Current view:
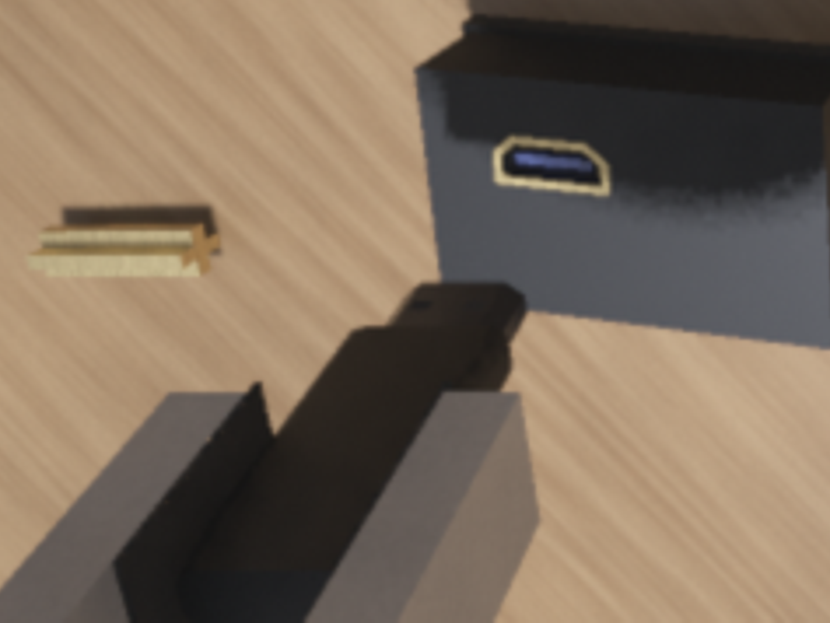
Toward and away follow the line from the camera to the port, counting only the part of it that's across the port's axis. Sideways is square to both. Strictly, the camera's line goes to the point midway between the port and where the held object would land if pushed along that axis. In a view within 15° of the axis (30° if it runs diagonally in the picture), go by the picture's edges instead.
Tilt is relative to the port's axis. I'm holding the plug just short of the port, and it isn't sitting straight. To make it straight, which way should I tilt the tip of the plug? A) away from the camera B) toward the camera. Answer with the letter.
B
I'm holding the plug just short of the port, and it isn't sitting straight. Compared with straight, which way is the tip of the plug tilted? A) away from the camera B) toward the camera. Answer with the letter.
A
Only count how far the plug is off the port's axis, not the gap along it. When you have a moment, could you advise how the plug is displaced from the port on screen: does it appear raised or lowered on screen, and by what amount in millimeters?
Lowered, 5.1 mm
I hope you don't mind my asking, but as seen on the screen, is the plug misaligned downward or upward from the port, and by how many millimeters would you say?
Downward, 5.1 mm
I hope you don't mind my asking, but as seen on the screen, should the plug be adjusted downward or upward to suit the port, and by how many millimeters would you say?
Upward, 5.1 mm
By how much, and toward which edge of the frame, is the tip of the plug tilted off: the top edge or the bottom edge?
11° toward the top edge
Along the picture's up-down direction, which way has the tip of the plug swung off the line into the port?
Upward
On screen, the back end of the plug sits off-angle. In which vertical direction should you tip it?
Up
